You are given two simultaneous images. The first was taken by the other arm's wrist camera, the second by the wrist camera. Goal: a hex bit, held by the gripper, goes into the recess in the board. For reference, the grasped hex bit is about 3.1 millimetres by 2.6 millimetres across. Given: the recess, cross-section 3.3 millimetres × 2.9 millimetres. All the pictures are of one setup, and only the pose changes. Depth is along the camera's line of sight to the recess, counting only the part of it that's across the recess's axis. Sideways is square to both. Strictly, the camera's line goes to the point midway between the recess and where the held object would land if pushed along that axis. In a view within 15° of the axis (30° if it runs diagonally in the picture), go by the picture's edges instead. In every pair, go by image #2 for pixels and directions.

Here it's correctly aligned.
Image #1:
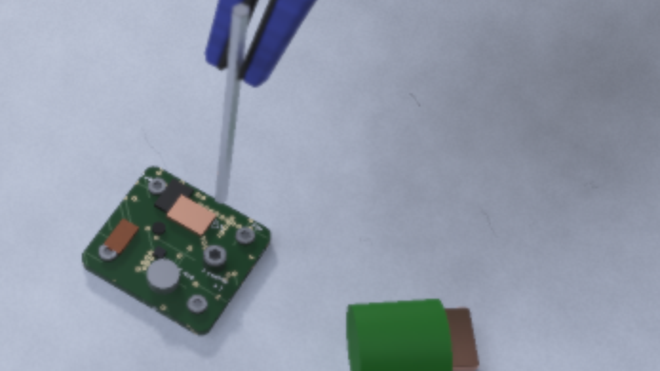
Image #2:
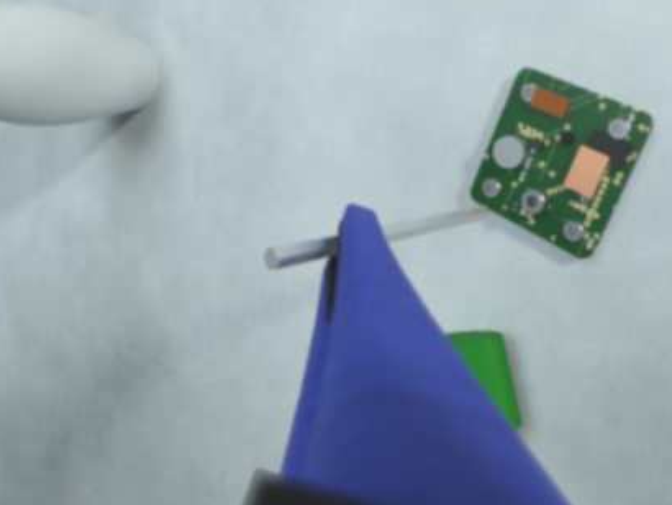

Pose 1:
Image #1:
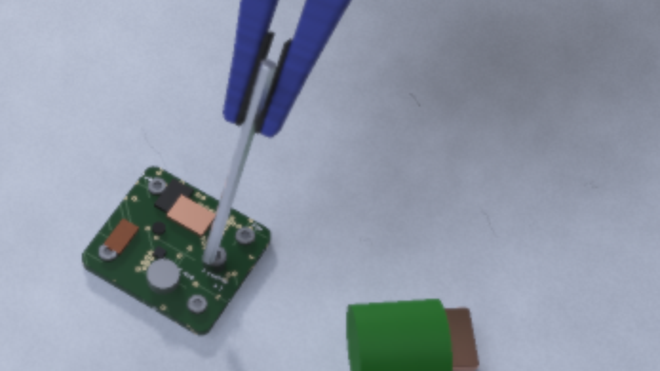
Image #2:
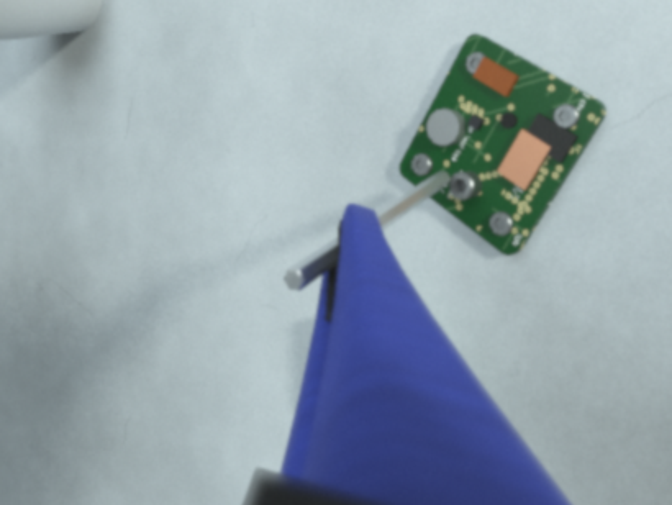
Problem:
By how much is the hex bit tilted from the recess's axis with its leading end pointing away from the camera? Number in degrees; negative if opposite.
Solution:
10
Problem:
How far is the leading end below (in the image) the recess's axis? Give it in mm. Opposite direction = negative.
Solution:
-2.1
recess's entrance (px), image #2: x=460, y=186

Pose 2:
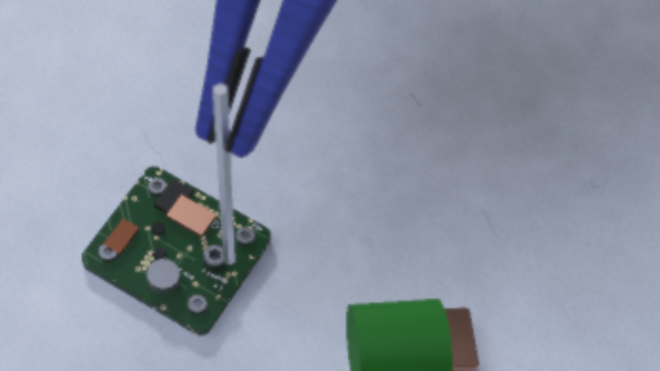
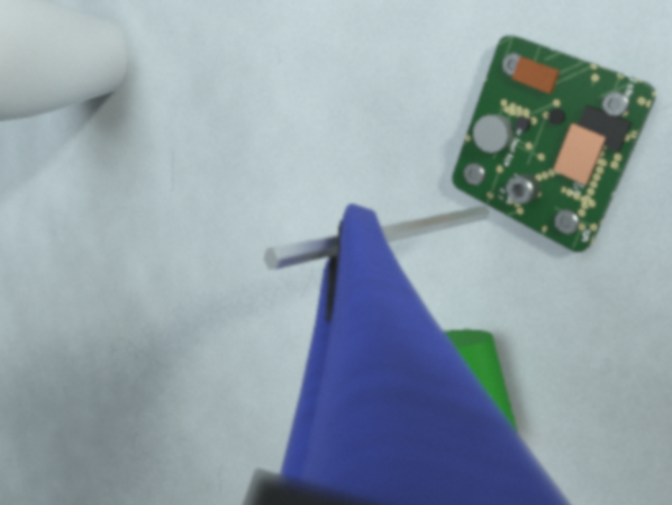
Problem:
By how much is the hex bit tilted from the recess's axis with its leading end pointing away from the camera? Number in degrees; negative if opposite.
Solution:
4
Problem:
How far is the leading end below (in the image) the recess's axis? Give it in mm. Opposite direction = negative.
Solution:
1.6
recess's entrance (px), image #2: x=518, y=190

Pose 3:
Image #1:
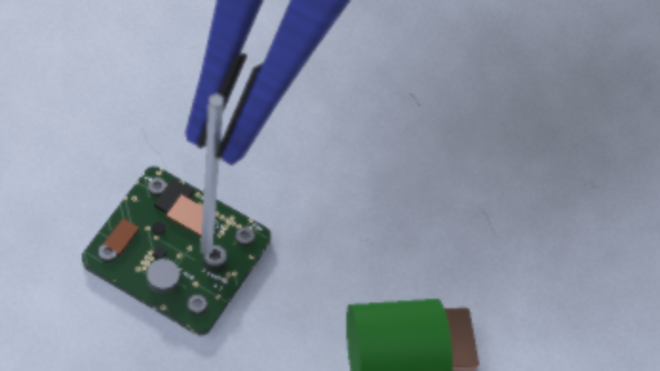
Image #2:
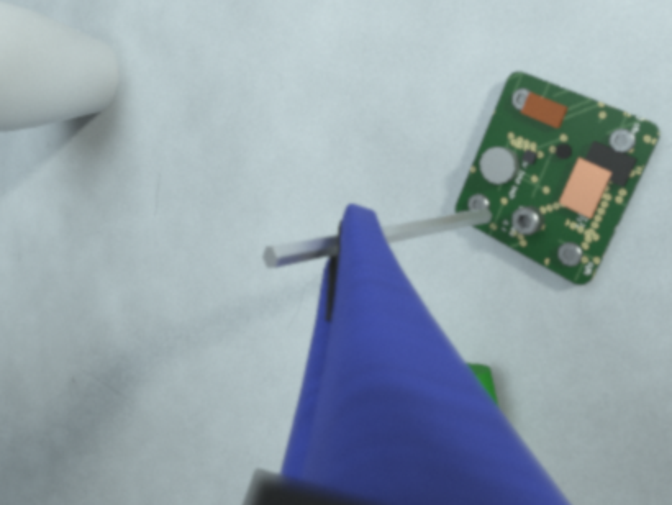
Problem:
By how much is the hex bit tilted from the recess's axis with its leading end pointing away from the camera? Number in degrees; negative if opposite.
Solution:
-2
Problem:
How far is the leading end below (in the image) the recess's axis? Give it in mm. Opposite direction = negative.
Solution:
-3.2
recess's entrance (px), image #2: x=524, y=221

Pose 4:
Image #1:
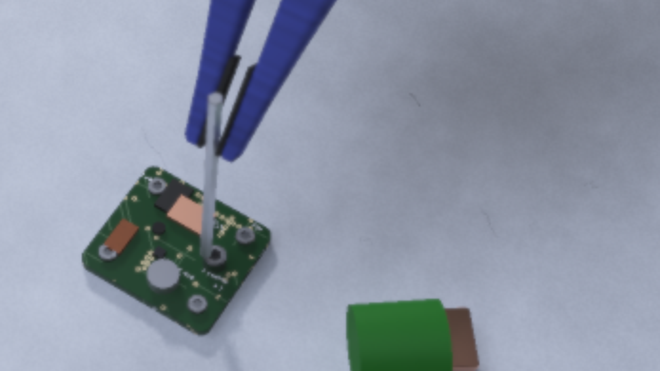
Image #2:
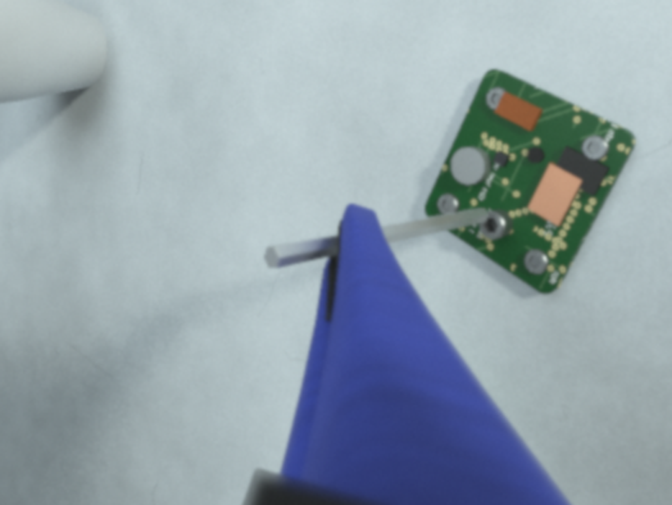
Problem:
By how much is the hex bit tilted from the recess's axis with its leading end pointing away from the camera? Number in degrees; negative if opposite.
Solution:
1
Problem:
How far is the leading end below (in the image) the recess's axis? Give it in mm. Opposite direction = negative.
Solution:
-2.4
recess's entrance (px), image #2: x=490, y=225
